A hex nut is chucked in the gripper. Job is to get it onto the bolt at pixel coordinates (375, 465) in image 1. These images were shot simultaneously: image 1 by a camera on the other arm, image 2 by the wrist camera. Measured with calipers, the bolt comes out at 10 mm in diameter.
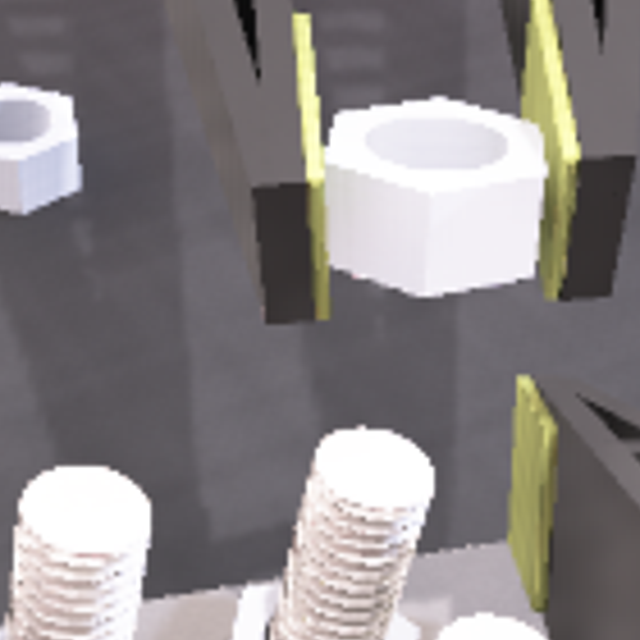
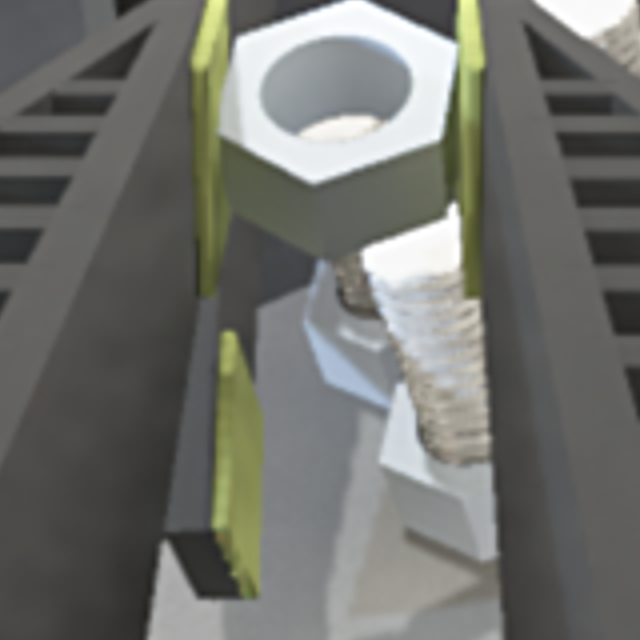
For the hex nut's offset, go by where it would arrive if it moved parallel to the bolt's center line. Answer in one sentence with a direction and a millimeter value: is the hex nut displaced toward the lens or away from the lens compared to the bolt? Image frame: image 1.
It is displaced 9.2 mm away from the lens.
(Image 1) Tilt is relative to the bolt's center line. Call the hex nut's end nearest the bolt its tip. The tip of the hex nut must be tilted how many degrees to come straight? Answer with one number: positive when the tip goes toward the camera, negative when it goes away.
-5°
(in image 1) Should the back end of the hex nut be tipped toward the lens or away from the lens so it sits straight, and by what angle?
Toward the lens, 5°
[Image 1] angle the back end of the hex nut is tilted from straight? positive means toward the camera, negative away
-5°
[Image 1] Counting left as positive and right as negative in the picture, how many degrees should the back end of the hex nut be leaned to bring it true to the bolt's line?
-10°
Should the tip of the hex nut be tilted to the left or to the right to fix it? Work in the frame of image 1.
The tip should be tilted to the left.
